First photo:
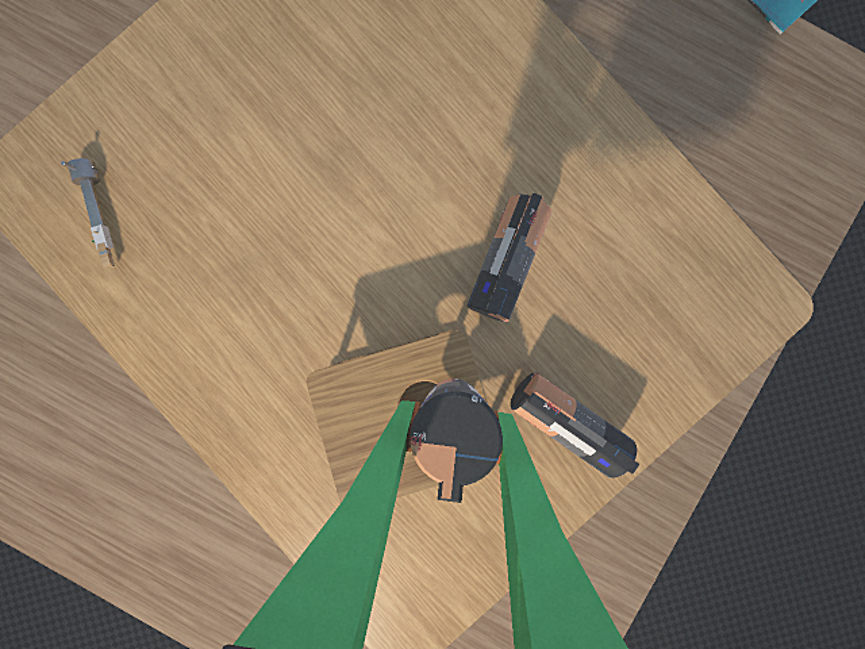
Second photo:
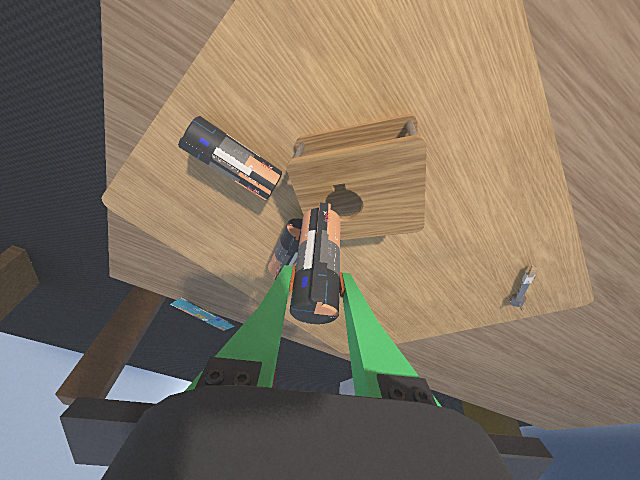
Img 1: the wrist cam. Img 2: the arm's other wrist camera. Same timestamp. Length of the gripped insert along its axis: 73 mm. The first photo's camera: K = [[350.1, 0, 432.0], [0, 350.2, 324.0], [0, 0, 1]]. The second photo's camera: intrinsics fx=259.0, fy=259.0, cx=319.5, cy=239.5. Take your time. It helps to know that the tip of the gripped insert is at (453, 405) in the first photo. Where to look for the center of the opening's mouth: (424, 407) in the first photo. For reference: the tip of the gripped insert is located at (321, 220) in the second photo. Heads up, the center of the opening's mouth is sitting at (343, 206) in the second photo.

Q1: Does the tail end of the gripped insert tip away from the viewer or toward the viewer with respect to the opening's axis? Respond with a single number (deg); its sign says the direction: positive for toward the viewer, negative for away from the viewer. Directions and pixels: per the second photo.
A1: -5
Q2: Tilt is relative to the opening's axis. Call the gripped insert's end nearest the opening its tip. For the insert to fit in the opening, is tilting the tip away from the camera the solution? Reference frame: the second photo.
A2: Yes
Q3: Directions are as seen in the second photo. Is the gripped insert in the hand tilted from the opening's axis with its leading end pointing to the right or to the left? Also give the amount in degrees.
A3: Left, 3°
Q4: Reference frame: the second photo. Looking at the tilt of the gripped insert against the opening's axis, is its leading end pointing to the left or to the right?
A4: Left
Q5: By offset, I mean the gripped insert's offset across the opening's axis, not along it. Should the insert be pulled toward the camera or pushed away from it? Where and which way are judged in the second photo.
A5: pulled
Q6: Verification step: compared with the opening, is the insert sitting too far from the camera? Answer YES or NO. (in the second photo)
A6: YES
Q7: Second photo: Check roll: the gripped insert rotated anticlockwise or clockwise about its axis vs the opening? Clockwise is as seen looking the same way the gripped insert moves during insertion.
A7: Clockwise
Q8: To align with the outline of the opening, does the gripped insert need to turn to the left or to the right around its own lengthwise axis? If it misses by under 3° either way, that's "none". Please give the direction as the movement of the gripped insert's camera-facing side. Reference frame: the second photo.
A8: Left
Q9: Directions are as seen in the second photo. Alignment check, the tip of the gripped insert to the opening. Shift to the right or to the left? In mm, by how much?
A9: Right, 14.7 mm
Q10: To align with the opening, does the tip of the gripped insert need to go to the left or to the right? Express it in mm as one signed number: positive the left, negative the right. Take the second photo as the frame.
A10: -14.7
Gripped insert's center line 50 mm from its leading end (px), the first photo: (454, 424)
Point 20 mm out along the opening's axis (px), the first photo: (423, 416)
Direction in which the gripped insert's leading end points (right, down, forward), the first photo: [0.05, 0.10, 0.99]
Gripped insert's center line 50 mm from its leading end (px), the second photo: (316, 279)
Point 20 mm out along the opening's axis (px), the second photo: (341, 223)
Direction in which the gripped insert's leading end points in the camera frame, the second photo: [0.06, -0.77, 0.64]
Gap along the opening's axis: 14.1 mm
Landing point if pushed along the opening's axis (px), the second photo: (323, 208)
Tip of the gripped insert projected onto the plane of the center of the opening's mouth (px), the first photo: (452, 400)
